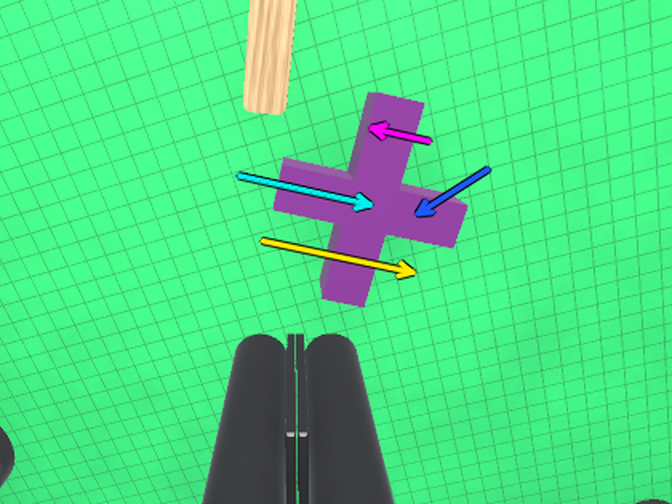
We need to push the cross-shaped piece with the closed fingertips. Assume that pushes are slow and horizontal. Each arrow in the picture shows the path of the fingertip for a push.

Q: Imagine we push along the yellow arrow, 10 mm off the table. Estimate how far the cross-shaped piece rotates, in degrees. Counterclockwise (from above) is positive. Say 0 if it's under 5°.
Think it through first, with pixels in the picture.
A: The push goes from (262, 241) to (412, 272).
In the picture, it goes mostly right.
The center of mass is at (365, 201).
The push's line passes below the center of mass.
Pushing right, below the center of mass, turns it counterclockwise.
Answer: 53
